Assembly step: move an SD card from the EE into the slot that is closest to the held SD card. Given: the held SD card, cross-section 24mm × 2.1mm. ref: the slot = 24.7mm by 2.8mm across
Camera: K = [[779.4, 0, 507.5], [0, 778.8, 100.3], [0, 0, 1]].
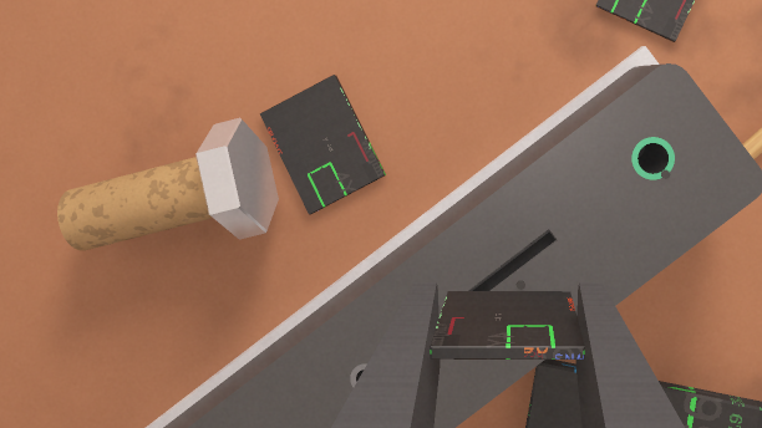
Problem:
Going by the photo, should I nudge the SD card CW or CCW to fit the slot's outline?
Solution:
Nudge it 38° CCW.
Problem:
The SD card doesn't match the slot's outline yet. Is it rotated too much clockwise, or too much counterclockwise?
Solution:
It's rotated too much clockwise.
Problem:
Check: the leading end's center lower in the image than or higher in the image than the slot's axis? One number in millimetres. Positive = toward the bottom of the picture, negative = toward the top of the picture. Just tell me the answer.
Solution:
0.1
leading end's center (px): (509, 296)
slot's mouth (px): (508, 269)
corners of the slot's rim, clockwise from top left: (461, 297), (548, 230), (556, 240), (468, 307)
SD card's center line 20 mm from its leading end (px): (508, 328)
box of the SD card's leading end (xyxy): [448, 290, 570, 301]
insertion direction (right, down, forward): [0.00, -0.03, 1.00]
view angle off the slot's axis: 14 degrees
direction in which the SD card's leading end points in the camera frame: [0.01, -0.02, 1.00]
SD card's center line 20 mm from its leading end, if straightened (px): (509, 329)
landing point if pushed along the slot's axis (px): (509, 269)
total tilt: 1 degree
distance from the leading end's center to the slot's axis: 0.1 mm
